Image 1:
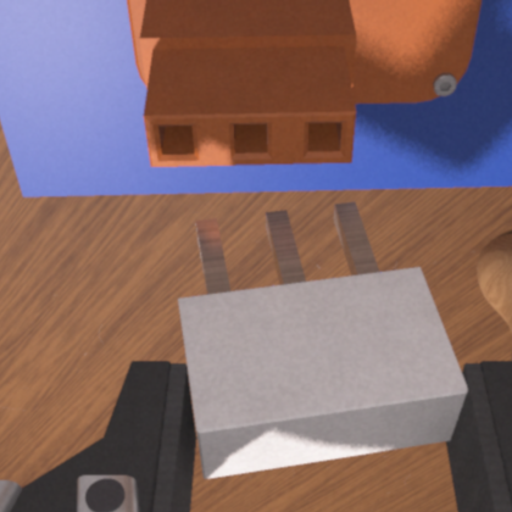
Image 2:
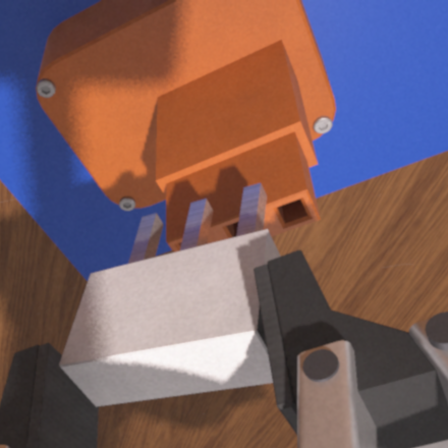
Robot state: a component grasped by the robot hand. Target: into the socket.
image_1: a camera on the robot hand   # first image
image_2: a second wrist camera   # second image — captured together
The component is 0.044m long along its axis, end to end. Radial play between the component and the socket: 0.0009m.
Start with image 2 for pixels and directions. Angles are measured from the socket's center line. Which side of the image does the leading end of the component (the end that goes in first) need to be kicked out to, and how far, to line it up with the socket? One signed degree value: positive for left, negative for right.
9.4°

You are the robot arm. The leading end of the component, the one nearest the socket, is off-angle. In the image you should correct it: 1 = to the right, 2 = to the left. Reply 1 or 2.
2

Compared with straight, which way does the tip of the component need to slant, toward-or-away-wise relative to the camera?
Toward the camera

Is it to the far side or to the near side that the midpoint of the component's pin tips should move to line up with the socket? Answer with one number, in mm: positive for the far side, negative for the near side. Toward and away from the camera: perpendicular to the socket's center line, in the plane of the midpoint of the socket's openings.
11.2
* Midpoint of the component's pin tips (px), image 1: x=276, y=218
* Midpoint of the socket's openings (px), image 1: x=250, y=141
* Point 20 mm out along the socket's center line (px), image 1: x=252, y=219
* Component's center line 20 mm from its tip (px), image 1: x=298, y=306
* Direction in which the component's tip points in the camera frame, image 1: [-0.18, -0.79, 0.58]
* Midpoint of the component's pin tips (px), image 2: x=202, y=207
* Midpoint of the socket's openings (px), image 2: x=241, y=231
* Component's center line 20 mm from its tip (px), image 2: x=188, y=273
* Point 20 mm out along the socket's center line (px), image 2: x=248, y=297
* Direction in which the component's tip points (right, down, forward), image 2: [0.20, -0.73, 0.65]
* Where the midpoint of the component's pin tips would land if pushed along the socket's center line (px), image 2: x=201, y=197
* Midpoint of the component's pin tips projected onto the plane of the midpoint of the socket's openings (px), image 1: x=275, y=207

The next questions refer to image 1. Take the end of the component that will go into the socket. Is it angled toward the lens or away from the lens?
Toward the lens
